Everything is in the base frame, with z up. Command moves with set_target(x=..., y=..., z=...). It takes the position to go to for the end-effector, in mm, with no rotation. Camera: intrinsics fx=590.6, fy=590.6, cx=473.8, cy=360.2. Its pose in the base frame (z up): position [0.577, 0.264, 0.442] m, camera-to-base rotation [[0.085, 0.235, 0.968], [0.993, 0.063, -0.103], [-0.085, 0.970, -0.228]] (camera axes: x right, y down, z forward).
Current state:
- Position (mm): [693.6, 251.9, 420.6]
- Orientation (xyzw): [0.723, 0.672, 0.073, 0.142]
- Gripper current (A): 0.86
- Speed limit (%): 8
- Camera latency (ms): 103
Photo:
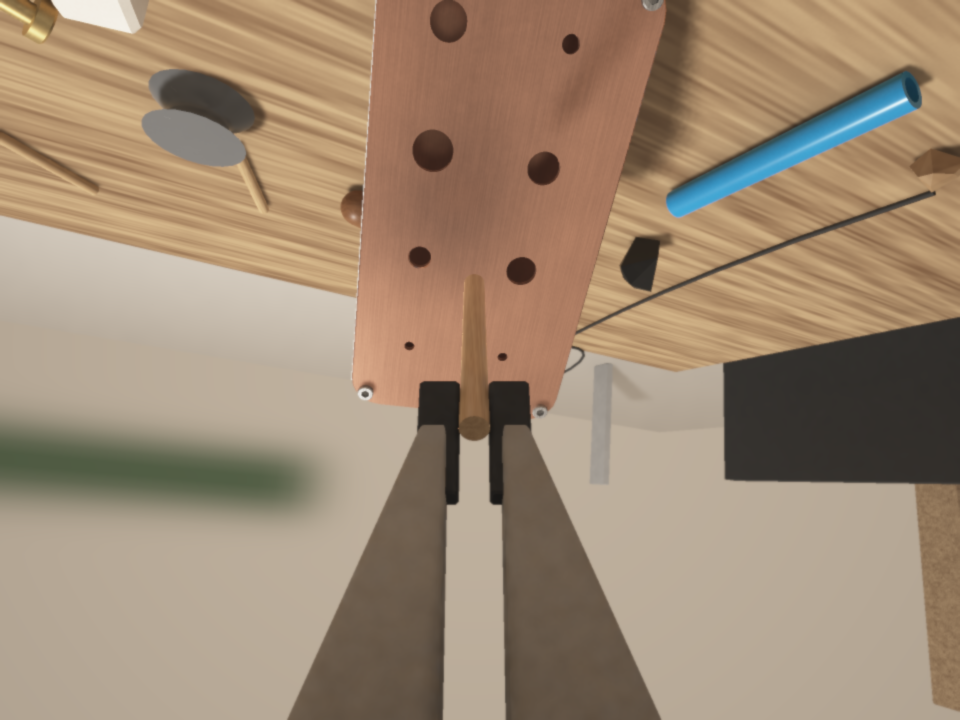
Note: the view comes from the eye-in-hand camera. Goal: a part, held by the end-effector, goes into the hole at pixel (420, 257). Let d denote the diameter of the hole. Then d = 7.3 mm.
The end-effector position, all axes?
[693.6, 251.9, 420.6]

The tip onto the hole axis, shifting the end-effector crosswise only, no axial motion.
set_target(x=695.7, y=235.6, z=426.4)

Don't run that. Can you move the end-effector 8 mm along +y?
set_target(x=693.6, y=259.9, z=420.6)
